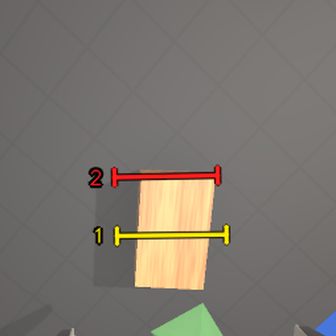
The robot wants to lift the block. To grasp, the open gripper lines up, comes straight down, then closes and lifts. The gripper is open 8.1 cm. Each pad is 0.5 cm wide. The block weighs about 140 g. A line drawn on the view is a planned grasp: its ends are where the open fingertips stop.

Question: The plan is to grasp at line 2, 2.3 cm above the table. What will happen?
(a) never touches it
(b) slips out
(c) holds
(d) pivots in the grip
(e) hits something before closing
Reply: c
